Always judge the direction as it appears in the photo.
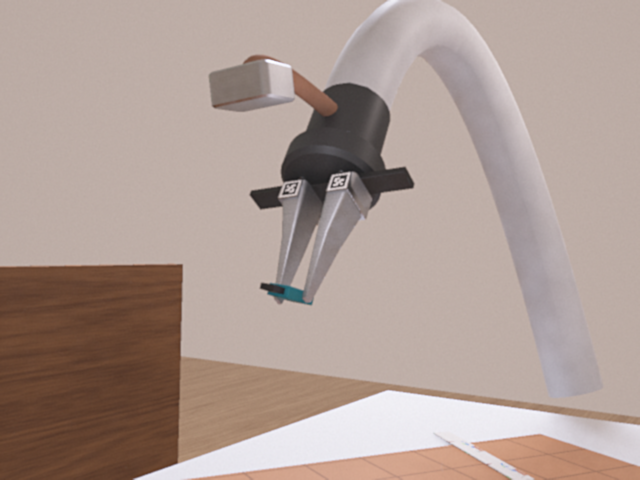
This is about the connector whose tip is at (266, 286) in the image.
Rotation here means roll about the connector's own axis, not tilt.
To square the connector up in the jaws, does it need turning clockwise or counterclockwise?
counterclockwise

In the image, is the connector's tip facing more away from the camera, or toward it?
toward

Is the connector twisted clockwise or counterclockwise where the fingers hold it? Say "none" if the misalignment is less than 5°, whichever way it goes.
clockwise
